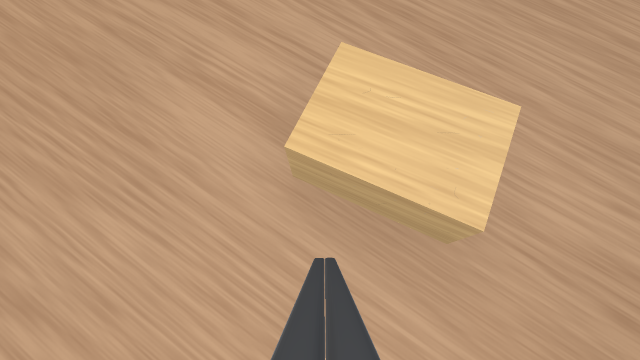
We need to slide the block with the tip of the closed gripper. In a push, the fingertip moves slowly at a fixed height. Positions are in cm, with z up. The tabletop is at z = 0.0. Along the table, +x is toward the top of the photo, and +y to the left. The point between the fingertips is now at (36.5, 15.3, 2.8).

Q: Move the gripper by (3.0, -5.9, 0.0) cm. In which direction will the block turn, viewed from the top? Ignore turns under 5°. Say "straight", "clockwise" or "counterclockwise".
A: counterclockwise

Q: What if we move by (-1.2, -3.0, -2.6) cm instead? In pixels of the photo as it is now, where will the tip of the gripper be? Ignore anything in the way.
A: (398, 299)
